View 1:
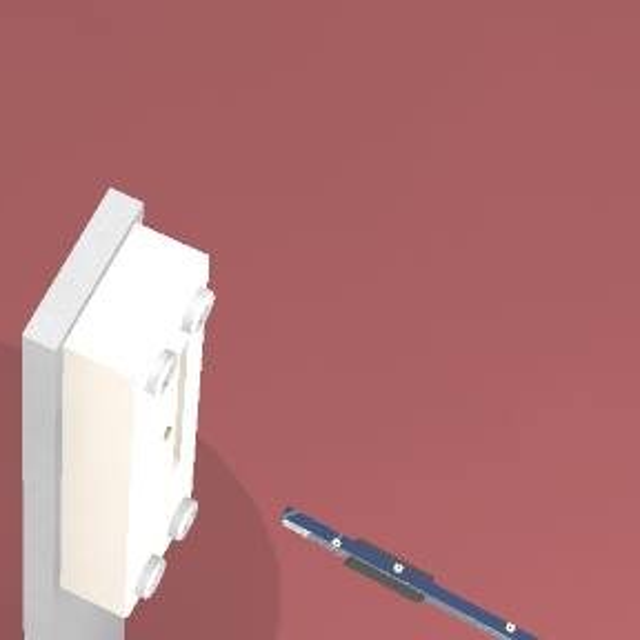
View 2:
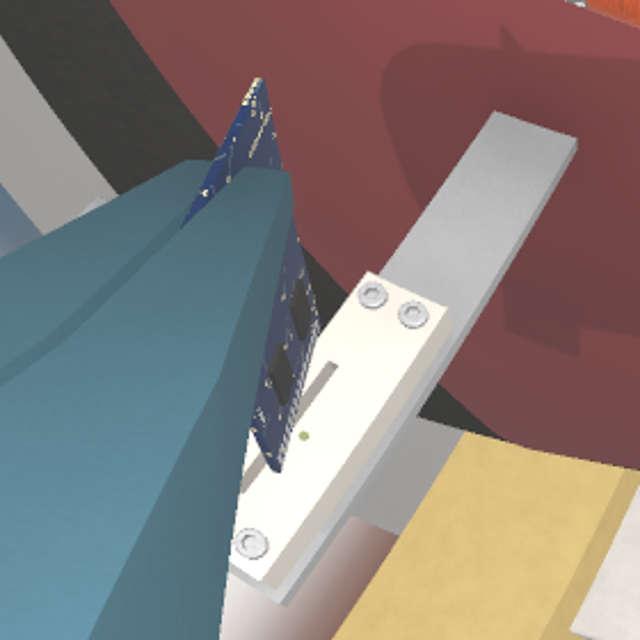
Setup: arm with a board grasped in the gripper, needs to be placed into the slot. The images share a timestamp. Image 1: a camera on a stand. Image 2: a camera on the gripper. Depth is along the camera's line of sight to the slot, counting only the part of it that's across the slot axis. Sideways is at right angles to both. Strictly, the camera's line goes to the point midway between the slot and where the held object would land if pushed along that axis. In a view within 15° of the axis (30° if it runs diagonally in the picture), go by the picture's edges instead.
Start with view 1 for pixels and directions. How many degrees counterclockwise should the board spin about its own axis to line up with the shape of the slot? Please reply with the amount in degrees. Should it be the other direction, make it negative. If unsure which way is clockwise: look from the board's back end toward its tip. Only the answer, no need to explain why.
-23
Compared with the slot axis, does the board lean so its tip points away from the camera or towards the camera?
Towards
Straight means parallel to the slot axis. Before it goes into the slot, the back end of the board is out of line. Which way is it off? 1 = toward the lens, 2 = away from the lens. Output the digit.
2
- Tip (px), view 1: (283, 514)
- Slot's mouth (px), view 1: (180, 408)
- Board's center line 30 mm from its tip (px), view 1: (489, 624)
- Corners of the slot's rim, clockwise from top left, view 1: (188, 338), (180, 459), (172, 474), (179, 354)
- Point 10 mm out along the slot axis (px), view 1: (248, 440)
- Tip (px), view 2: (297, 394)
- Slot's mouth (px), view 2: (287, 426)
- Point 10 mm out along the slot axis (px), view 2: (273, 407)
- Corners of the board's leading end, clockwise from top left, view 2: (313, 323), (321, 324), (281, 474), (271, 472)
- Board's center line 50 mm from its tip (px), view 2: (238, 213)
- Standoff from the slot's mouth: 18 mm
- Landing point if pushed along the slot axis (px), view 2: (321, 429)
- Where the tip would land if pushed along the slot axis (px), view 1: (158, 456)
